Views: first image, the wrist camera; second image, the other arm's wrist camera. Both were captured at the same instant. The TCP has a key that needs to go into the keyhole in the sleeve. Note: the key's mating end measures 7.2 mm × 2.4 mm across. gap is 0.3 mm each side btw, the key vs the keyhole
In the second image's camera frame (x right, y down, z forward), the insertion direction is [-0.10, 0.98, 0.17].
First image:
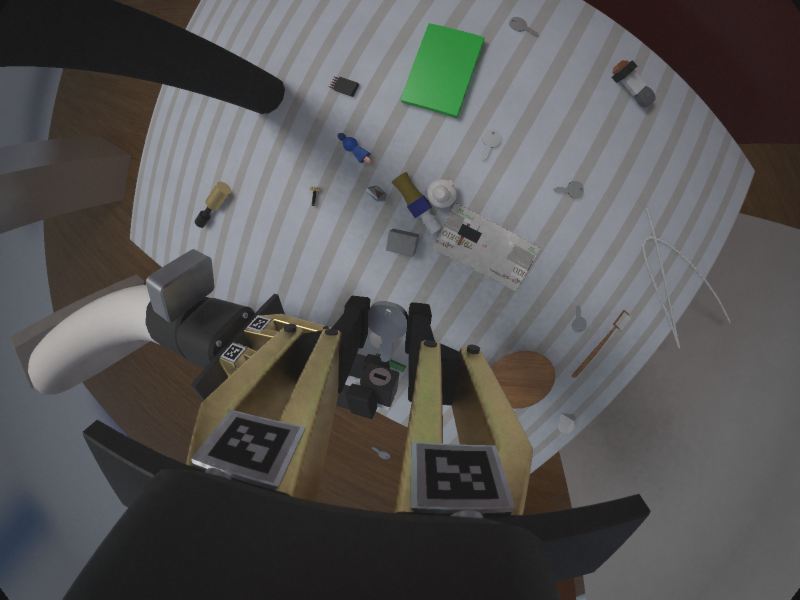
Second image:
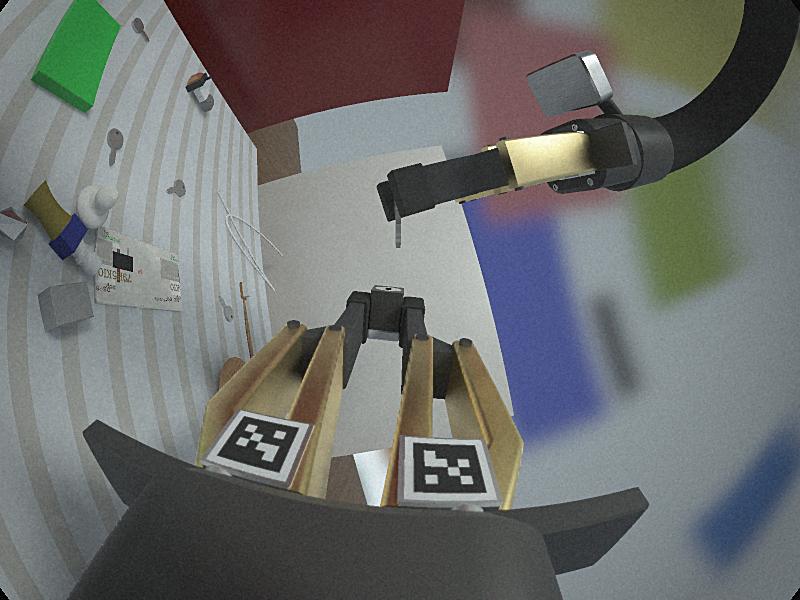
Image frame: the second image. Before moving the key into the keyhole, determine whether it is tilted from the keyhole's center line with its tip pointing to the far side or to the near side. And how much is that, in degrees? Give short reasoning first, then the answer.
If it were straight, the key would be seen about 90° from end-on
It's seen about 89° from end-on
Its rear end leans 90 - 89 = 1° to the near side, so its tip points to the far side
Final answer: 1° to the far side
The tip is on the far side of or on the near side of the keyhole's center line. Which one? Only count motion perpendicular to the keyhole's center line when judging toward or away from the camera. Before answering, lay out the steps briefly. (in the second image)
The second image: tip at (398, 248), keyhole at (388, 288)
The first image: tip at (384, 360), keyhole at (380, 376)
Let g be the gap along the axis, d the offset away from the second image's camera, and s the offset to the right in the second image
s ≈ 2.9 mm
In the second image it looks 21.0 mm out along the axis: 0.99 g + 0.13 d = 21.0
In the first image it looks 1.9 mm across the axis (right is positive): 0.96 d - 0.29 s = 1.9
Solving: g = 20.8 mm, d = 2.9 mm
Final answer: far side
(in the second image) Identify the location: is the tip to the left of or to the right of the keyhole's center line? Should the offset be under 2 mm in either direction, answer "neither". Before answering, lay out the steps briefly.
Tip at (398, 248), keyhole at (388, 288)
Gap along the axis ≈ 20.8 mm
Pushed straight in, it lands at (394, 288)
Its miss has a component of 5.7 px right
Scale that way ≈ 1.97 px/mm
Offset = 5.7 / 1.97 = 2.9 mm
Final answer: right
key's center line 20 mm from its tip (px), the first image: (386, 332)
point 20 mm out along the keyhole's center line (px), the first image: (381, 356)
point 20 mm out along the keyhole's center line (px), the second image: (392, 249)
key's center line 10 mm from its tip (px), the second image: (398, 228)
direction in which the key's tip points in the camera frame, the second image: [0.00, 0.98, 0.19]
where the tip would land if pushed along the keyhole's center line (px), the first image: (382, 381)
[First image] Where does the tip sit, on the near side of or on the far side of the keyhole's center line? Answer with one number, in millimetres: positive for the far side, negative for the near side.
-3.6
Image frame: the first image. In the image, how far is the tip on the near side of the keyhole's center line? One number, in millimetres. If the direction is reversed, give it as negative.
3.6
